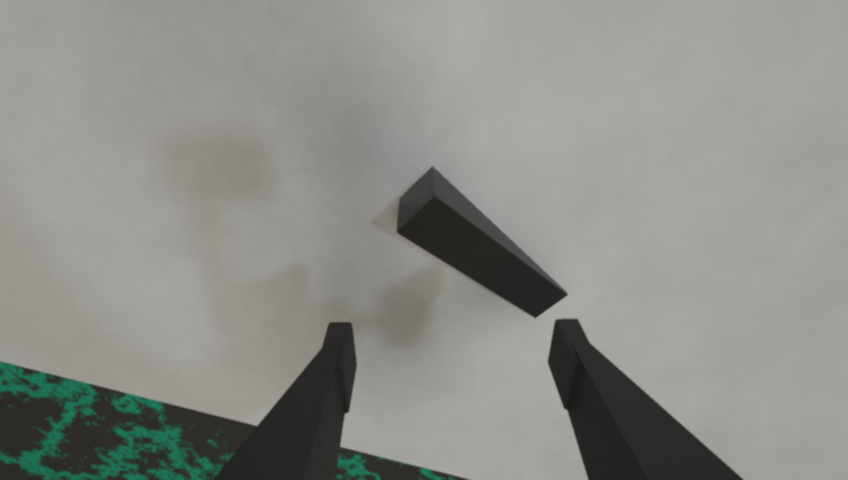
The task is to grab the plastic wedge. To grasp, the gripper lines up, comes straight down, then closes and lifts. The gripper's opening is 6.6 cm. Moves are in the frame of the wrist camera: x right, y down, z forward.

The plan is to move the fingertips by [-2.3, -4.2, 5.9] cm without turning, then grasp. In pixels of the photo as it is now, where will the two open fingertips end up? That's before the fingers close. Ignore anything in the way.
[326, 225] and [465, 223]

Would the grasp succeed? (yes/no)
no
